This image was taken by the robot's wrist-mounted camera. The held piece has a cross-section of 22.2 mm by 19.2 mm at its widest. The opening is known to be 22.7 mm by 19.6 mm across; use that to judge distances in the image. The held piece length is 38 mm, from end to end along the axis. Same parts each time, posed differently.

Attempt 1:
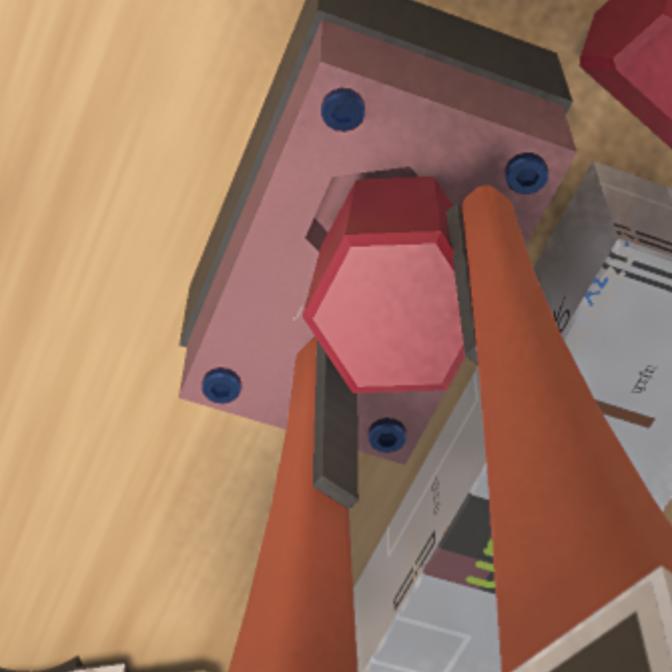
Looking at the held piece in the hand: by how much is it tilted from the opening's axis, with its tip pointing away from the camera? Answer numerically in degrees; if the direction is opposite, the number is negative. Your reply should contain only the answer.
20.5

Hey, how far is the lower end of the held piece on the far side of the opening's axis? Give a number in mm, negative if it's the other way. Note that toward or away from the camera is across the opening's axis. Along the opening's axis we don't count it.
-0.4

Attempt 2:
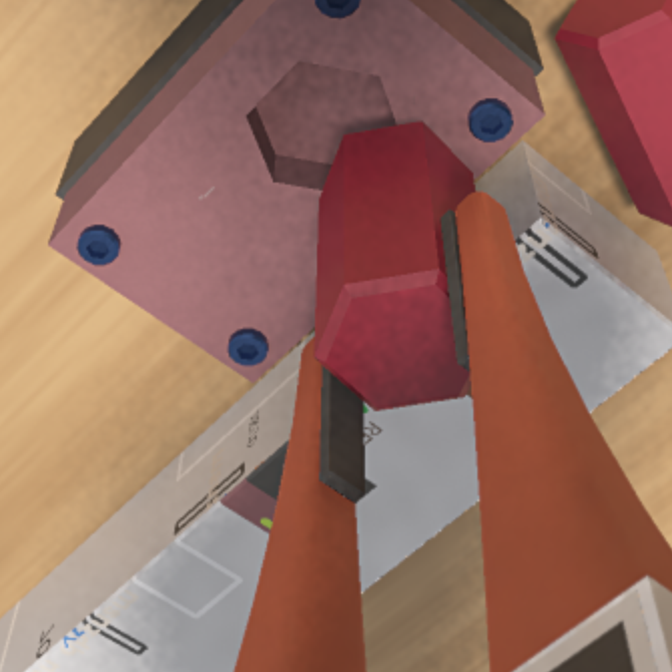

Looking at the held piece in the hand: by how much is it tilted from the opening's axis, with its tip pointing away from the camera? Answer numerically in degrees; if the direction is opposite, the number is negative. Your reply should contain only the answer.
0.0

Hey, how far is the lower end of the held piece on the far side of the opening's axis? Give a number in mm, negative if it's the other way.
8.0

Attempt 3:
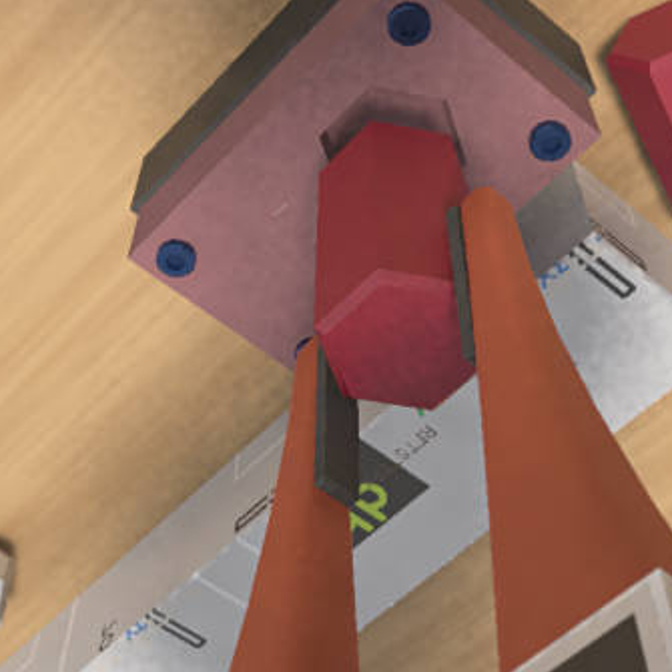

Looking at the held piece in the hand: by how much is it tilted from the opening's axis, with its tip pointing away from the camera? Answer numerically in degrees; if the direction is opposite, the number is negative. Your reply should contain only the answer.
0.0

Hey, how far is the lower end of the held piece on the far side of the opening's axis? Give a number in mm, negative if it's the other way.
0.0

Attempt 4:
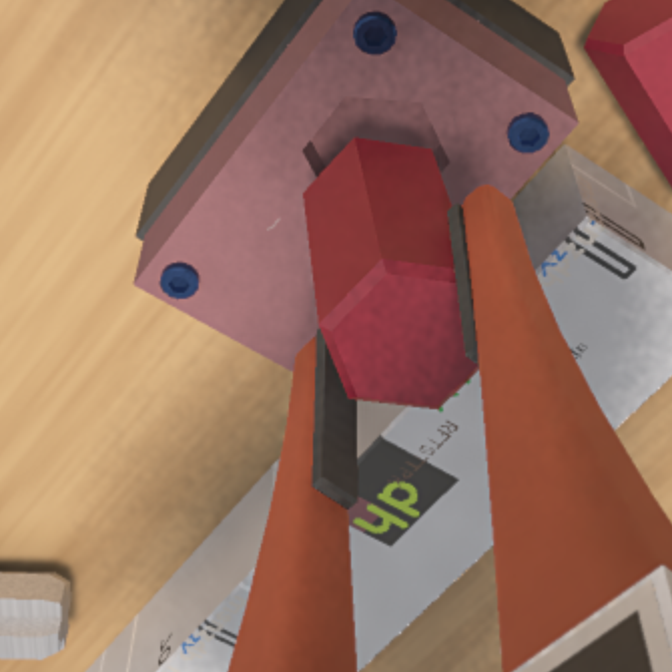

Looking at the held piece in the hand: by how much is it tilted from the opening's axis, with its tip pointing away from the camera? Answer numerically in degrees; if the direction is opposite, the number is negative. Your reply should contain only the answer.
5.8

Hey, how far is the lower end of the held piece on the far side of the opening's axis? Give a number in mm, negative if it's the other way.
0.1
